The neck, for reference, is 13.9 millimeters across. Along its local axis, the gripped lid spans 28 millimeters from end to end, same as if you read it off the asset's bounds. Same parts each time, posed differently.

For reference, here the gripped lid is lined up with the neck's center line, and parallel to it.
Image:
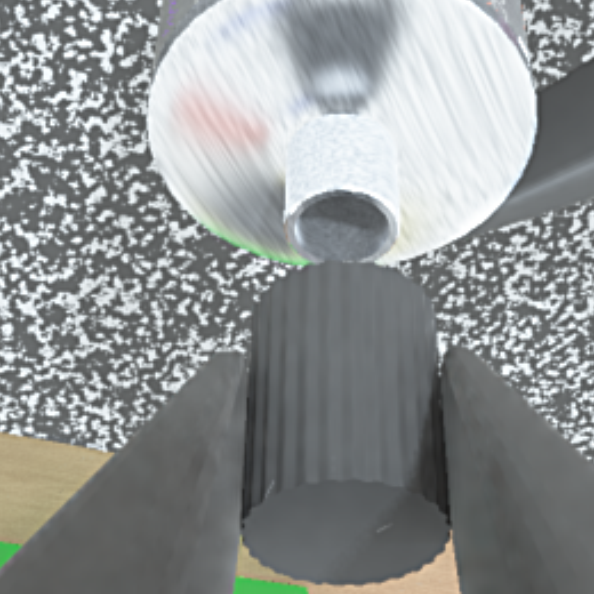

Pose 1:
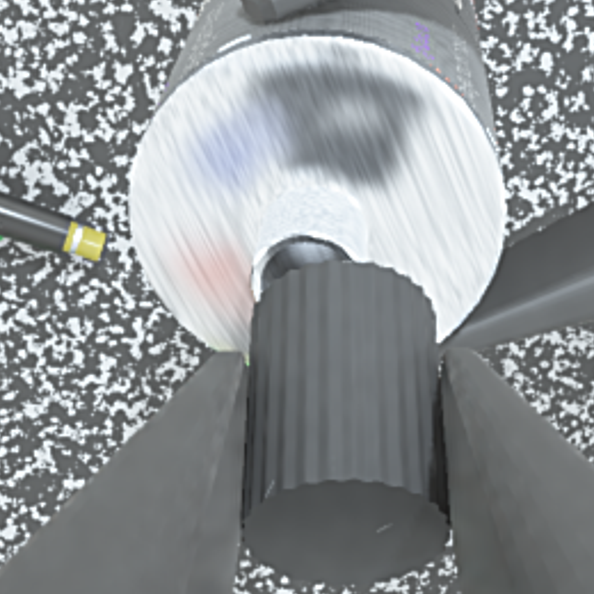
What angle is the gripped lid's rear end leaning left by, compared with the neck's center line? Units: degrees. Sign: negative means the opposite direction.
-4.4
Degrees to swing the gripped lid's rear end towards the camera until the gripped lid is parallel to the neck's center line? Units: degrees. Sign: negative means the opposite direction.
18.4
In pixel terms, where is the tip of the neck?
(307, 285)

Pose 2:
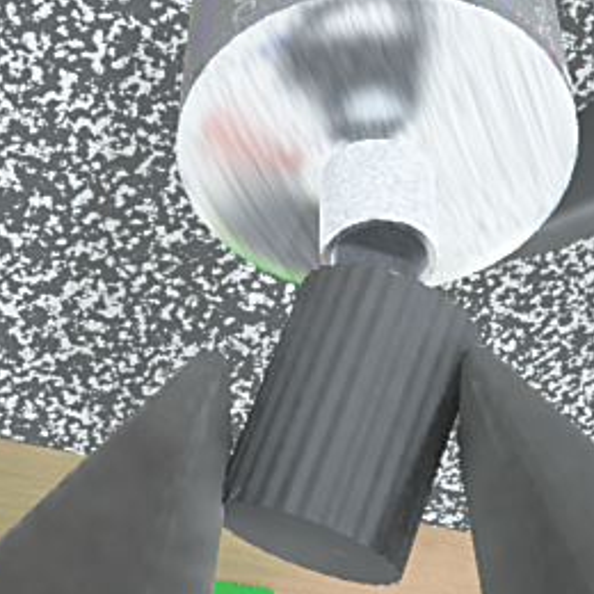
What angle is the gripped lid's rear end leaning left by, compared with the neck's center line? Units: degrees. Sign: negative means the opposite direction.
20.6
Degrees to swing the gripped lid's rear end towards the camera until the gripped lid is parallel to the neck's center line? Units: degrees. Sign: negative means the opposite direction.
14.0
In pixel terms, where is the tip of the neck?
(379, 259)

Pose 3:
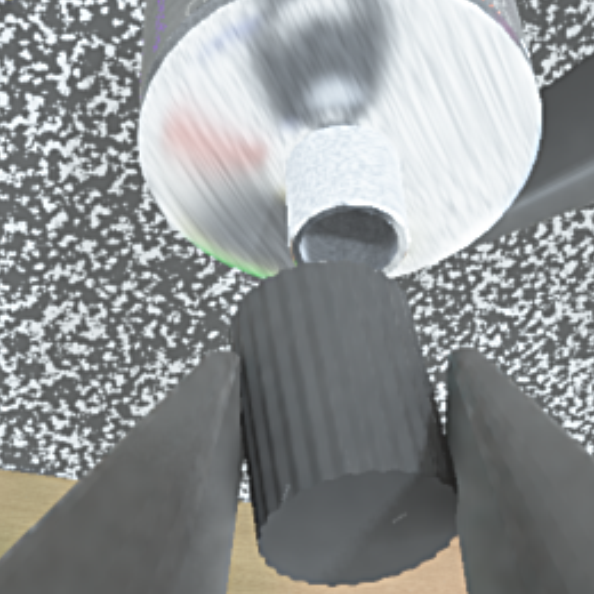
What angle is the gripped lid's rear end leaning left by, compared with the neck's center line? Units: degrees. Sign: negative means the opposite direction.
-5.7
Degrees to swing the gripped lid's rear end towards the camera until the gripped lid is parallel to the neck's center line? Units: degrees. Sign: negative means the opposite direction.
-0.8
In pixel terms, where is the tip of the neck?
(349, 246)

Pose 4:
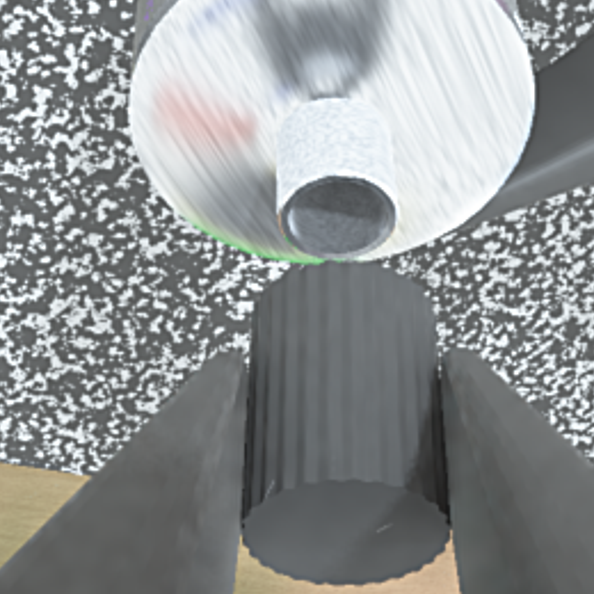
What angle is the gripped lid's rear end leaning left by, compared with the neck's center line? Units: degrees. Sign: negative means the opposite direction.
2.5
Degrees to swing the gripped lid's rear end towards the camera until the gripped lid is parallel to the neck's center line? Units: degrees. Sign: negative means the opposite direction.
0.8
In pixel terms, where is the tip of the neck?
(338, 218)

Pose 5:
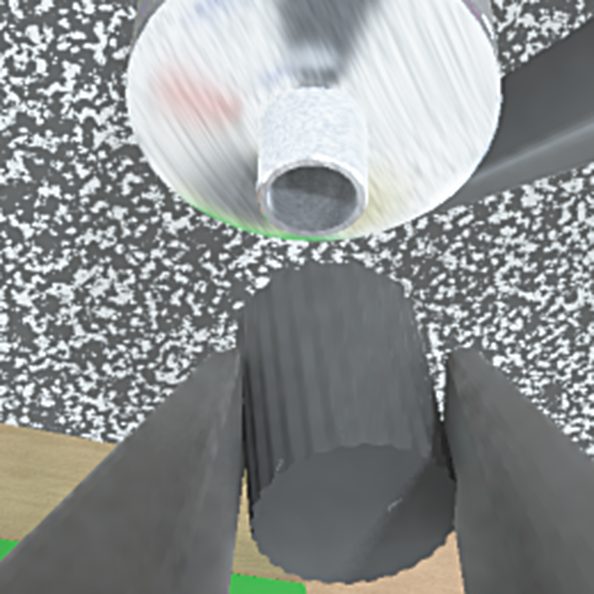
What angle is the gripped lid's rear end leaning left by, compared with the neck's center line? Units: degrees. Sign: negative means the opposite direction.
-6.0
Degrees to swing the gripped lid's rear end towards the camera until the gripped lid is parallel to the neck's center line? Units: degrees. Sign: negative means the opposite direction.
-9.5
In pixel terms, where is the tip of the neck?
(312, 199)

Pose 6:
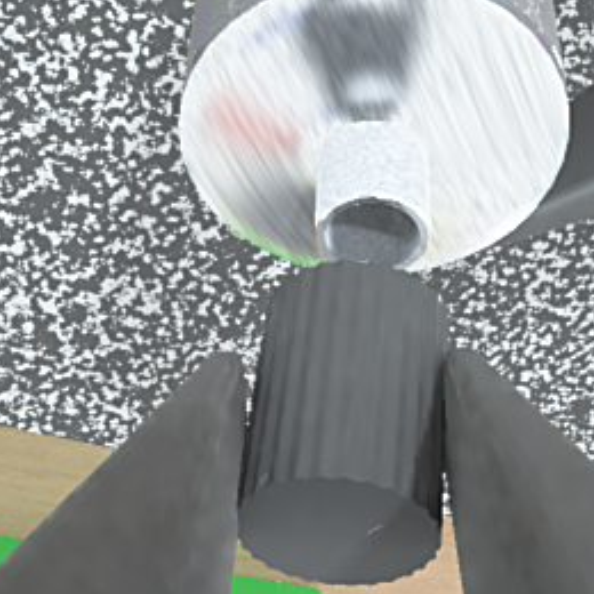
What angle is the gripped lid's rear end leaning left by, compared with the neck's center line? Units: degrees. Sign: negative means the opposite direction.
3.9
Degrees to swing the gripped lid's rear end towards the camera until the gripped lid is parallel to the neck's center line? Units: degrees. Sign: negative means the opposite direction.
-0.4
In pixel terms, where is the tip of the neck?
(372, 237)

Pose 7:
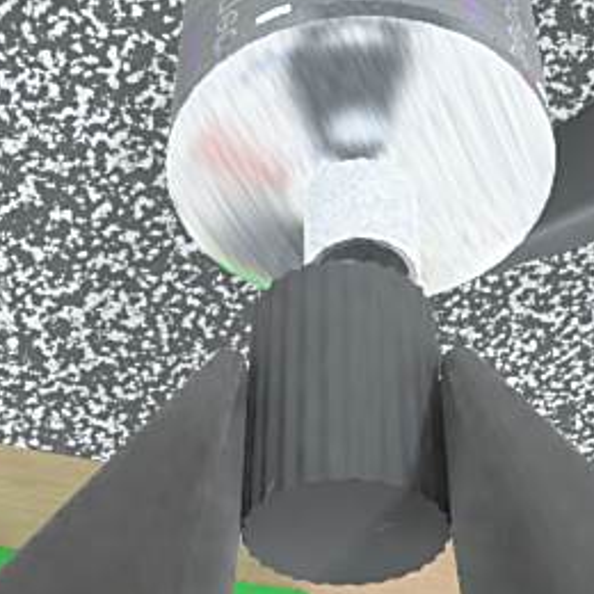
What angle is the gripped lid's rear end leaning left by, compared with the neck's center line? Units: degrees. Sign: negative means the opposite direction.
-0.1
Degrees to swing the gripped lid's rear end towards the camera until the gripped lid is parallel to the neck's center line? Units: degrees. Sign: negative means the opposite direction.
-0.3
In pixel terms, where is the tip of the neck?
(362, 276)
